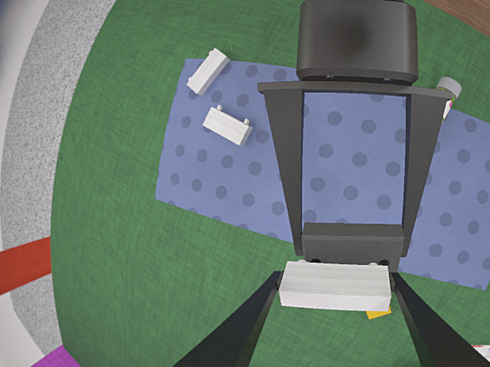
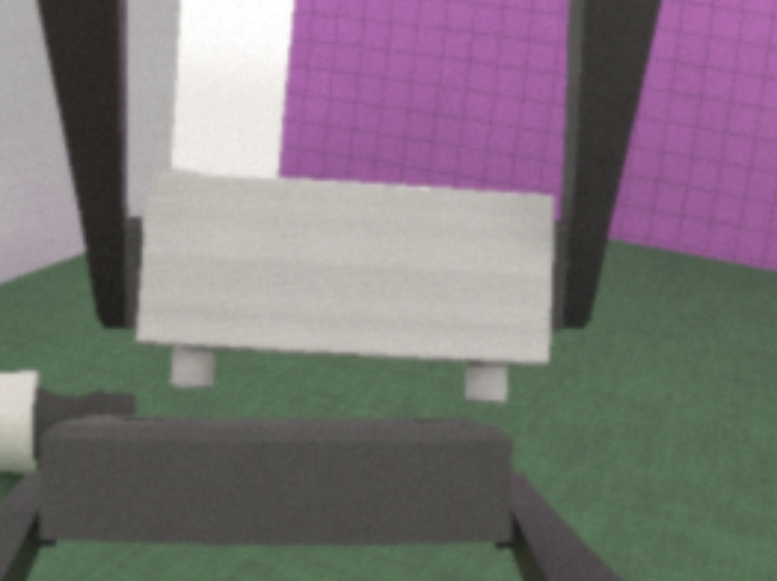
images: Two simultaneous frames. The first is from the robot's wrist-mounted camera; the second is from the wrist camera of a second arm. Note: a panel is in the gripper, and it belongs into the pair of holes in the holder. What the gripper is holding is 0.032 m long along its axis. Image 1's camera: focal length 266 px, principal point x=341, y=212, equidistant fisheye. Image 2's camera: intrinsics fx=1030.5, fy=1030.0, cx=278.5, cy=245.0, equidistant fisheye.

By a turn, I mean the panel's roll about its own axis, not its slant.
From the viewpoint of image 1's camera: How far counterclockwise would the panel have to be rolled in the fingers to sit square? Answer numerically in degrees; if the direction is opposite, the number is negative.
0.0
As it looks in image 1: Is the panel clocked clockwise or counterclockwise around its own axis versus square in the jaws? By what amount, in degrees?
0.0 deg
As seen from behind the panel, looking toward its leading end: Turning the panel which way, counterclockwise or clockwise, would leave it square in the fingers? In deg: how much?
0.0 deg
